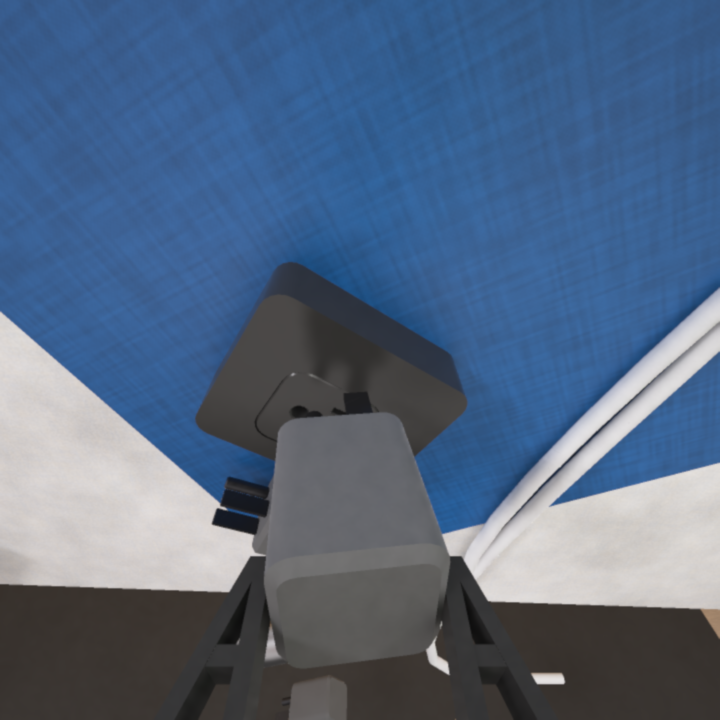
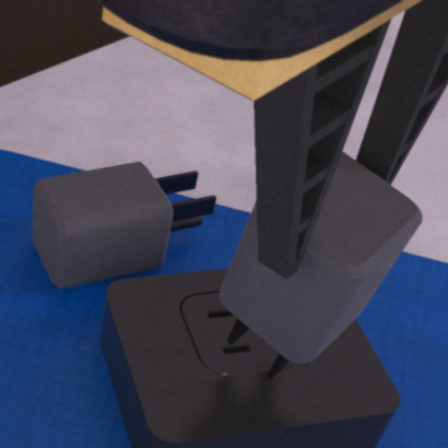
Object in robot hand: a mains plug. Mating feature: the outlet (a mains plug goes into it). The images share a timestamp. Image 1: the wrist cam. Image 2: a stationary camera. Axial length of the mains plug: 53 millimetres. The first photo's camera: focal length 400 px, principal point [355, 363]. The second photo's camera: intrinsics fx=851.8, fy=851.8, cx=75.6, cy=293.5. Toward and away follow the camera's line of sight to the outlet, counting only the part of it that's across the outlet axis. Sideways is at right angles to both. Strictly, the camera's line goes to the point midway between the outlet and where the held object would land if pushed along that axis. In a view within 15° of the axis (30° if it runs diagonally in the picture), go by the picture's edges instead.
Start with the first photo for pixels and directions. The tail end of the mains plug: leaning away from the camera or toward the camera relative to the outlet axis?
toward

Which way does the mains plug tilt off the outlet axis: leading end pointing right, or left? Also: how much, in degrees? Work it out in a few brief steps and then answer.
Leading end at [336, 415]
50 mm back along its center line: [358, 598]
If it were straight, that would be at [324, 624]
The difference has a component of 29.6 px right
At about 6.19 px/mm, that's 29.6 / 6.19 = 4.8 mm
Its tail end leans asin(4.8 / 50) = 6° that way, so its leading end points left
Answer: 6° left

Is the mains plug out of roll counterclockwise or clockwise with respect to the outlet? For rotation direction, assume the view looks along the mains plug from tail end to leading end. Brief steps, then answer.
Across its leading end, its midline runs from [305, 417] to [366, 413]
Matched to the outlet, that would run from [309, 403] to [361, 427]
So it's rolled about 33° counterclockwise
Answer: counterclockwise

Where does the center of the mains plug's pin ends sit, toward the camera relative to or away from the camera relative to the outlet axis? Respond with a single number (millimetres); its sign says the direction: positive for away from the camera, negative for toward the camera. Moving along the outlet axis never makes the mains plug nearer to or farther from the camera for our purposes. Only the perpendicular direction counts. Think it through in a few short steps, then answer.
The first photo: leading end at [336, 415], outlet at [316, 421]
The second photo: leading end at [269, 341], outlet at [246, 328]
Let g be the gap along the axis, d the offset away from the first photo's camera, and s the offset to the right in the first photo
s ≈ 5.3 mm
In the first photo it looks -2.0 mm out along the axis: 0.7 g + 0.71 d - 0.02 s = -2.0
In the second photo it looks 6.2 mm across the axis (right is positive): -0.86 d - 0.52 s = 6.2
Solving: g = 7.9 mm, d = -10.4 mm
Answer: -10.4
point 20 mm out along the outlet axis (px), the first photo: [310, 476]
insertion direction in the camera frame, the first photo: [0.00, -0.59, 0.81]
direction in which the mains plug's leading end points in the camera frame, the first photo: [-0.11, -0.46, 0.88]
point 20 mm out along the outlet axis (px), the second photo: [262, 274]
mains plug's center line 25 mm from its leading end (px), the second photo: [299, 284]
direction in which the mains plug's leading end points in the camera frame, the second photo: [-0.09, 0.56, 0.83]
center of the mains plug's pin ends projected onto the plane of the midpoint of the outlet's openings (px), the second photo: [262, 362]
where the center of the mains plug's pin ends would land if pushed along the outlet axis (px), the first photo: [337, 396]

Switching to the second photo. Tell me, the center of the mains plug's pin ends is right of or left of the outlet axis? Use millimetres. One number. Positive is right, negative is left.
6.4

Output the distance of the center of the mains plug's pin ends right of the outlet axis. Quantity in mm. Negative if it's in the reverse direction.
6.4
